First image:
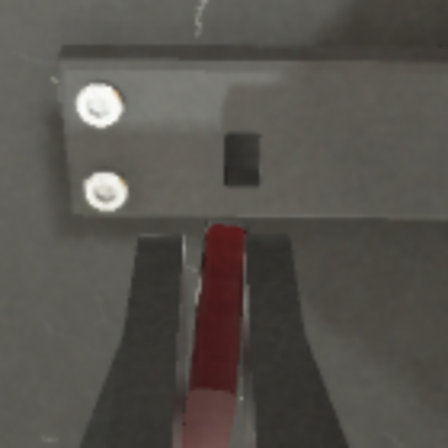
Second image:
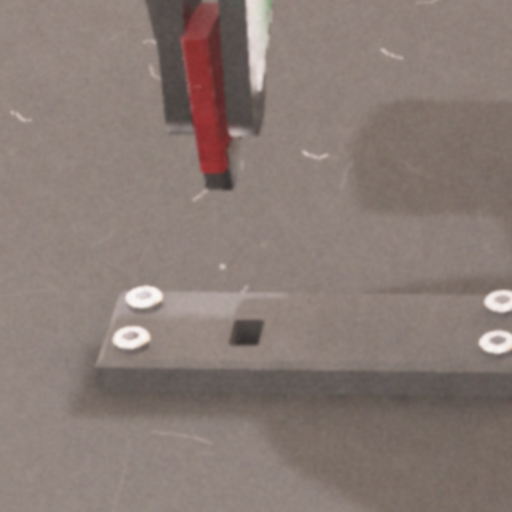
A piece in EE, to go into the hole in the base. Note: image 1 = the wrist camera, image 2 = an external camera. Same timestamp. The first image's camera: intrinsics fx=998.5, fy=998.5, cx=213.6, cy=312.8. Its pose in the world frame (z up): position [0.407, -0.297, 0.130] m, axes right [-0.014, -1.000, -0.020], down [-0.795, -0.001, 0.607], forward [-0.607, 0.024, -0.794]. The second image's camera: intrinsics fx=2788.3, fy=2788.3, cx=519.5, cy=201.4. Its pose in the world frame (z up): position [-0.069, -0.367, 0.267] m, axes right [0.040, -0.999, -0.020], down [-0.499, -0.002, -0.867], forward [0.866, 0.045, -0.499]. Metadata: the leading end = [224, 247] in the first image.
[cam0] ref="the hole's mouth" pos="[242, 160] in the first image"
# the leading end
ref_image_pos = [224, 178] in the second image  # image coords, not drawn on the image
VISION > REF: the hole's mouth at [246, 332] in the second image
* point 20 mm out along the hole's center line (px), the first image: [243, 238]
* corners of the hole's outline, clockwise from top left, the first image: [224, 133], [262, 133], [261, 187], [223, 186]
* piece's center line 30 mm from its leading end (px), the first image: [205, 437]
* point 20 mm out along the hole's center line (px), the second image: [238, 233]
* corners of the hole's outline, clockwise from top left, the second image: [234, 319], [264, 319], [258, 346], [227, 345]
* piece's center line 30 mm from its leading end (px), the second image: [202, 23]
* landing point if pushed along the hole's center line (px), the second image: [236, 319]
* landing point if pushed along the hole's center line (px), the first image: [226, 133]
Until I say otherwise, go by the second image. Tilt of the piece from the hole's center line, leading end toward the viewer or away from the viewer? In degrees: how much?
away, 1 deg
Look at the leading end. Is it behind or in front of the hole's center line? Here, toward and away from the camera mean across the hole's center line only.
behind
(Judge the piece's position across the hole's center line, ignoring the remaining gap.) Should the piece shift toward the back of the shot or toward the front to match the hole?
Toward the front
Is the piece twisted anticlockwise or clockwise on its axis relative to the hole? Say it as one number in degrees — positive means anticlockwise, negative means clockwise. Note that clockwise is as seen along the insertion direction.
-6
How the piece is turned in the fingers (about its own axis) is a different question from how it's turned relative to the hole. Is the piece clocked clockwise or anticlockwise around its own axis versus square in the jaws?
clockwise
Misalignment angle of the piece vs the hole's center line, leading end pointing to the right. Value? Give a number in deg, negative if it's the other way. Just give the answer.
3
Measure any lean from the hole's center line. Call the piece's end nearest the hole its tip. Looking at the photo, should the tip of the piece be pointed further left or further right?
It should be pointed further left.
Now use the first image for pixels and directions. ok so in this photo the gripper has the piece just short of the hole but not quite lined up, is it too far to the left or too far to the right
too far to the left
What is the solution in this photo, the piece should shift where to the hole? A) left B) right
B
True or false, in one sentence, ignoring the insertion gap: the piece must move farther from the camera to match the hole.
True, it must move farther from the camera.
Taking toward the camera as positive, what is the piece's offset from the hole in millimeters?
4 mm
